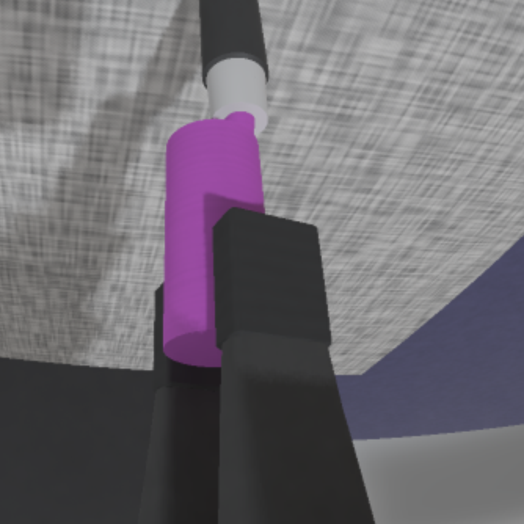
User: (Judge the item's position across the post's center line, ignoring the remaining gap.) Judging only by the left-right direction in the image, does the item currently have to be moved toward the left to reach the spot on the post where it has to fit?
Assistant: No

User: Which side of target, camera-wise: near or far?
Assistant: Near.
